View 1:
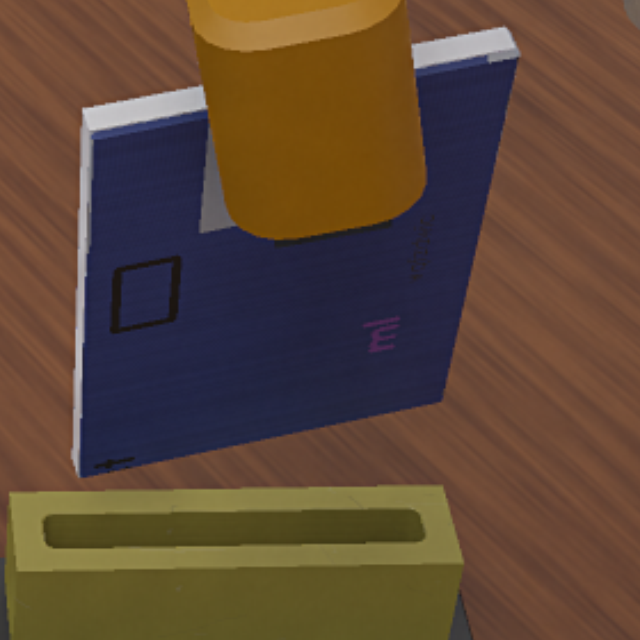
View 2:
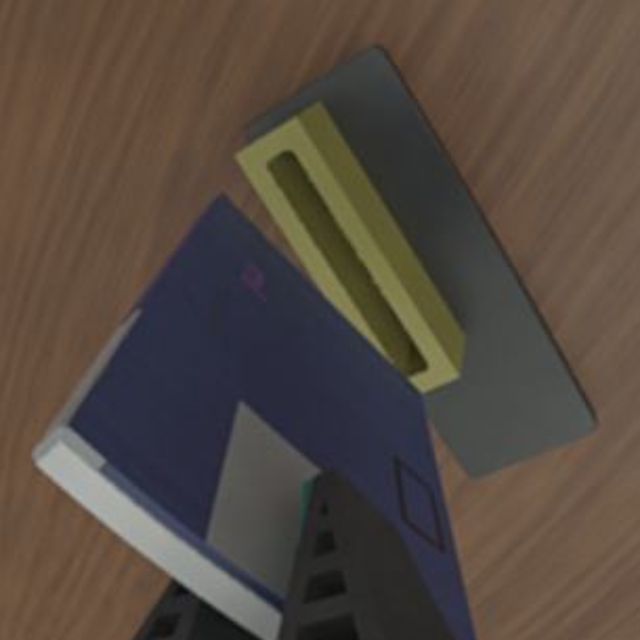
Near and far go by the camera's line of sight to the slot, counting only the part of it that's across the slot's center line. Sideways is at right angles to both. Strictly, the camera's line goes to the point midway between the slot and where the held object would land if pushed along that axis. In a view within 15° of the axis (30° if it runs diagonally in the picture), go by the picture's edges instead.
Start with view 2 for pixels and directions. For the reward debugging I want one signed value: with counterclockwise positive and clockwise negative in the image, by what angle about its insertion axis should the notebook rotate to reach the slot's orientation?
-10°
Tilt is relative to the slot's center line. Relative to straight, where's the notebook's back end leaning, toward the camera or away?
It's leaning toward the camera.
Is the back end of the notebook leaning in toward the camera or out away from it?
toward
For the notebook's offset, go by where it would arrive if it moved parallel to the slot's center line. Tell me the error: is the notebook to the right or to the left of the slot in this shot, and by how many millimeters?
To the left, 3.0 millimeters
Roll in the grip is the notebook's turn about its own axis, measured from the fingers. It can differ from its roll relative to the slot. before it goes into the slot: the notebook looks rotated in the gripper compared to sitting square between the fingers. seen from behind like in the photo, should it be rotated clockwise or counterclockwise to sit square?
clockwise
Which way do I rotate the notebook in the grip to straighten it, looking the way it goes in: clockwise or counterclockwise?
clockwise
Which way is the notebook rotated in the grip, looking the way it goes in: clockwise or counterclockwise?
counterclockwise
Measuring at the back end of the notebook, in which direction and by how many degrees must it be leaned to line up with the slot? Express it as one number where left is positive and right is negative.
+10°
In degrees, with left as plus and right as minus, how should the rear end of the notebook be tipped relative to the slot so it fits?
+10°
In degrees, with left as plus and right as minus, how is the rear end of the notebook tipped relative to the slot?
-10°
